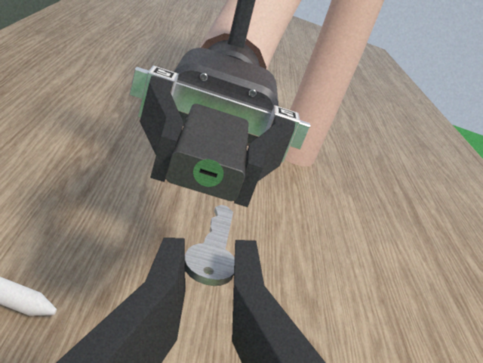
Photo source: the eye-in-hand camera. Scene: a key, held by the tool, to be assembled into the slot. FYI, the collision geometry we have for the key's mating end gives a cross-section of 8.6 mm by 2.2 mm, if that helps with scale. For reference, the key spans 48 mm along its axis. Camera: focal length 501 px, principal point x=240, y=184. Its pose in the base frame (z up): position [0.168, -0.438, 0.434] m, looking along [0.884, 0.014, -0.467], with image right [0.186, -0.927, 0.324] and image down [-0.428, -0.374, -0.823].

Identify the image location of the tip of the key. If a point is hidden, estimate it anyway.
x=223, y=207
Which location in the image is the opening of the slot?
x=208, y=173
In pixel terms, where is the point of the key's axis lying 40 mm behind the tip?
x=209, y=266
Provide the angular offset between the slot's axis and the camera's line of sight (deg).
26°
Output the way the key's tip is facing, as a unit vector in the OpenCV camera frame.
[0.10, -0.49, 0.86]
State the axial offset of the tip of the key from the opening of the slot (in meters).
0.0277 m
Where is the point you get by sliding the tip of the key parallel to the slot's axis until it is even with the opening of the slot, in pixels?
x=227, y=179
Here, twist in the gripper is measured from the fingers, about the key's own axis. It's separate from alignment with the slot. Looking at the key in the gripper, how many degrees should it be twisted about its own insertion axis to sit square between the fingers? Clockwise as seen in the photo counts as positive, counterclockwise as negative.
-13°
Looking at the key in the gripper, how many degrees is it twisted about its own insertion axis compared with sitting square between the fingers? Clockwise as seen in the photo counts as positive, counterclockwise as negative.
13°
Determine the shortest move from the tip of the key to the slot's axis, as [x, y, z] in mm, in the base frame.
[-1.4, 9.7, -0.1]
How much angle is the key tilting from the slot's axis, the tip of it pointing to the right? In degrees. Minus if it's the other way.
3
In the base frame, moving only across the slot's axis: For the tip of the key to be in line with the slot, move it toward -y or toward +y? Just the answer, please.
+y
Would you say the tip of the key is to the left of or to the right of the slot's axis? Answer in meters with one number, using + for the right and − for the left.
0.0097
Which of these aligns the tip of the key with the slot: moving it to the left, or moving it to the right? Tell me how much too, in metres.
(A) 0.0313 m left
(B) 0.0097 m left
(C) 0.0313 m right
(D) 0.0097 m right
B
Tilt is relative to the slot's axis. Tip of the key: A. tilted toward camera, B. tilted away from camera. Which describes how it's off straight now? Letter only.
A
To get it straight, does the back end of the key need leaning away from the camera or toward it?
Toward the camera
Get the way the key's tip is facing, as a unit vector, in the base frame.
[0.99, 0.10, 0.04]
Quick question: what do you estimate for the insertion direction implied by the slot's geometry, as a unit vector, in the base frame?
[0.99, 0.15, -0.03]
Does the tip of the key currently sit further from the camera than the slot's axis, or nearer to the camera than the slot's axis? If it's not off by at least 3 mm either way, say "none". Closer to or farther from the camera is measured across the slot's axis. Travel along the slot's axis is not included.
none
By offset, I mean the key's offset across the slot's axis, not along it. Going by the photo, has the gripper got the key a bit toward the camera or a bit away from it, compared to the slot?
A bit away from the camera, 1.4 mm.
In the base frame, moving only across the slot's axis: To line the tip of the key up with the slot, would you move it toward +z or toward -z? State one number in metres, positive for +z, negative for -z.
-0.0001
